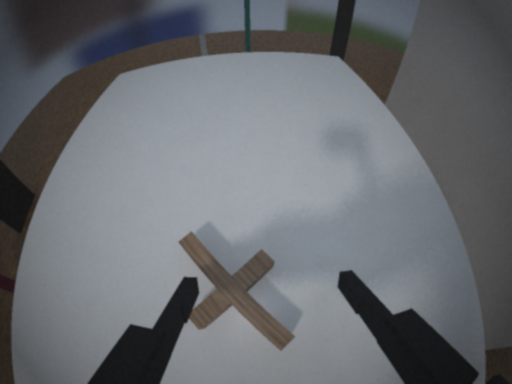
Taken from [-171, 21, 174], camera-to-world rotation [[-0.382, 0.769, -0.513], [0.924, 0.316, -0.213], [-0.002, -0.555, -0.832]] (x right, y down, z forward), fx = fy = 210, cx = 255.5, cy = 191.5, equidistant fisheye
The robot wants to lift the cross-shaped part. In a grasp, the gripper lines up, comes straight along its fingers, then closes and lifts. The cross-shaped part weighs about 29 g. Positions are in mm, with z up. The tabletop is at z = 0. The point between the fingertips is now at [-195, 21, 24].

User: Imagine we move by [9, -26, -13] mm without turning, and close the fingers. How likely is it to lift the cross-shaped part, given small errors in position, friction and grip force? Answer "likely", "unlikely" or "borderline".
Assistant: likely

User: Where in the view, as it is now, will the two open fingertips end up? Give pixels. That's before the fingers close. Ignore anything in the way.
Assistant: [170, 281] and [299, 282]
